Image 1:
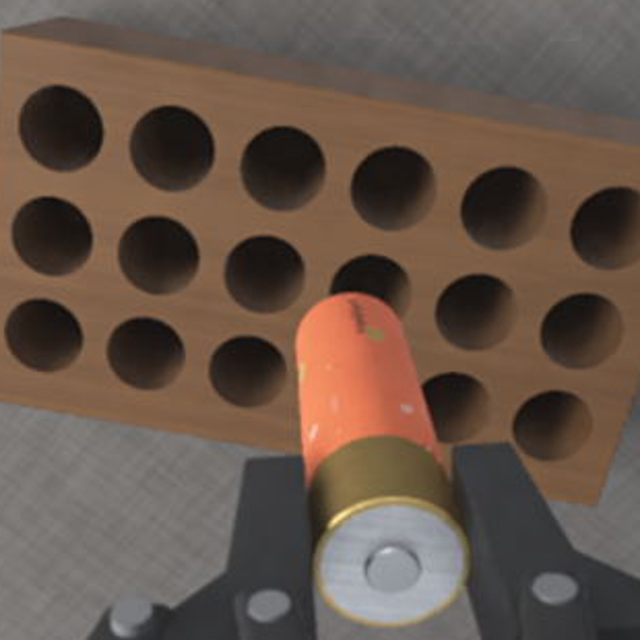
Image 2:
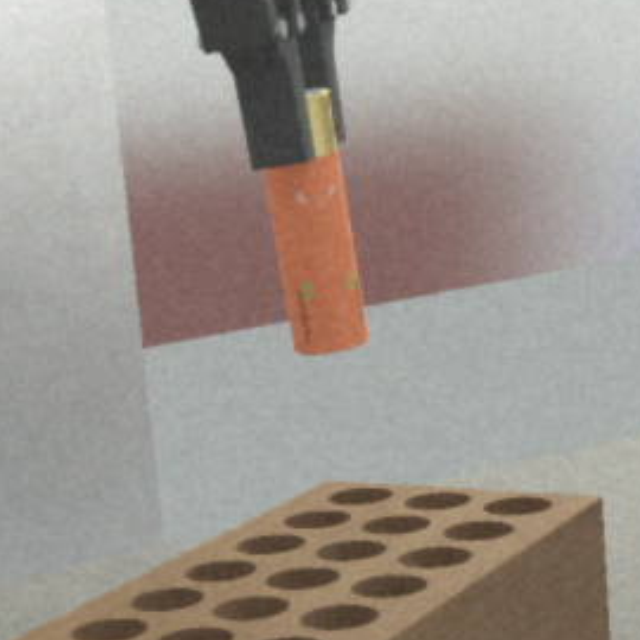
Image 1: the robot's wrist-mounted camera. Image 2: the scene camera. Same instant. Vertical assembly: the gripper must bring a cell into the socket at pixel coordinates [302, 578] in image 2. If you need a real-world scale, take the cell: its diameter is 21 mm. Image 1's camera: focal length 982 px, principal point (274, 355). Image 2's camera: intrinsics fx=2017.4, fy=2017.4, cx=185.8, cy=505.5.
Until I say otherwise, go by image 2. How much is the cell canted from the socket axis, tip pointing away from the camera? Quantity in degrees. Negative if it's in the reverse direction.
2
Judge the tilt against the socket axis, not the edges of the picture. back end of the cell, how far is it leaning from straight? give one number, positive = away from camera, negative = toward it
-2°
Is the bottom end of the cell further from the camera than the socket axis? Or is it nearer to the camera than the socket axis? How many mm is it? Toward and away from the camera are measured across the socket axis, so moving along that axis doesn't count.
Further, 1.6 mm
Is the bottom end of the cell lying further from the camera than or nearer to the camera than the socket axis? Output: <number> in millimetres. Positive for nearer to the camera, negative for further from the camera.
-1.6
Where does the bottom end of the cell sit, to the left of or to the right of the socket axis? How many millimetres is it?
Right, 14.1 mm
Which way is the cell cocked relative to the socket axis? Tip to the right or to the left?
Right
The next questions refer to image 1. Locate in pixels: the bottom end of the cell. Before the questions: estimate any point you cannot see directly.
(349, 342)
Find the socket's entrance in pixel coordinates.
(370, 294)
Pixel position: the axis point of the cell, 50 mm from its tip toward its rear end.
(376, 482)
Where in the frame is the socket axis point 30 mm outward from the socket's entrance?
(374, 335)
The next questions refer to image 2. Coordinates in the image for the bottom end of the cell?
(331, 345)
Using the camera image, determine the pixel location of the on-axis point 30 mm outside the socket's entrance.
(293, 477)
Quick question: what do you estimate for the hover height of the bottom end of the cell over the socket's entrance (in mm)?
66.6 mm
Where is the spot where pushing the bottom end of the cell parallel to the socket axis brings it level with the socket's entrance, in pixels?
(351, 572)
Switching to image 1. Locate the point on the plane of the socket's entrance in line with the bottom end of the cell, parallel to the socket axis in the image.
(346, 247)
